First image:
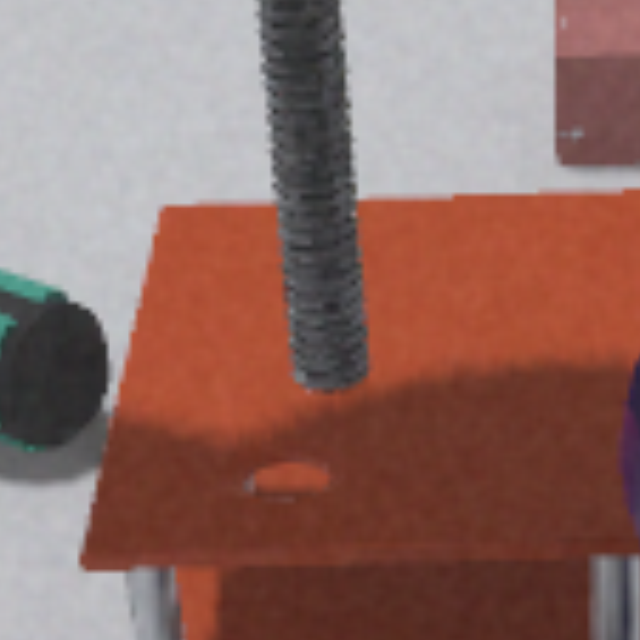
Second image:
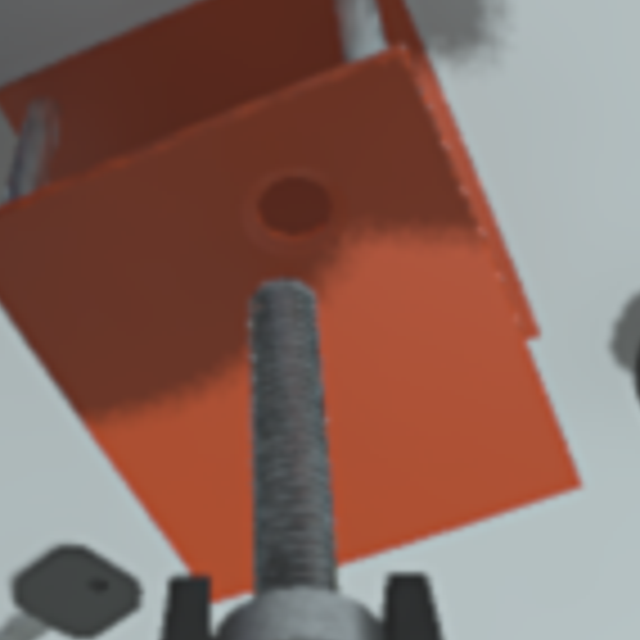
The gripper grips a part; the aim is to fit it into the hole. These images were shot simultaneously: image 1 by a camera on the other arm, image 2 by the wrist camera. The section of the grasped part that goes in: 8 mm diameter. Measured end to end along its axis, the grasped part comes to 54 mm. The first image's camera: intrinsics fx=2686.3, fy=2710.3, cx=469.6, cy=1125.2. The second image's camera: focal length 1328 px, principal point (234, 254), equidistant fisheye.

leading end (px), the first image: (331, 374)
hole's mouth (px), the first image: (285, 468)
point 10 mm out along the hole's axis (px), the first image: (275, 376)
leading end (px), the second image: (283, 304)
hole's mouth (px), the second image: (295, 213)
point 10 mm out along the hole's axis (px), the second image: (298, 265)
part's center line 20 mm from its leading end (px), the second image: (288, 424)
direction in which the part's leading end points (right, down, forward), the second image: [0.00, -0.58, 0.81]
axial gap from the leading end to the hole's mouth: 6 mm
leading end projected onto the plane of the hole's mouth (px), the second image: (281, 271)
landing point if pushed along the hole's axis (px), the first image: (336, 431)

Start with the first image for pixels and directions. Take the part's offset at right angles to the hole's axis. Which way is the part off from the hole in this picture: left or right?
right

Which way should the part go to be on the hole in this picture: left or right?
left

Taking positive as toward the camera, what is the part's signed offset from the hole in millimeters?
-6 mm

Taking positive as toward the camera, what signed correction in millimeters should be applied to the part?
+6 mm
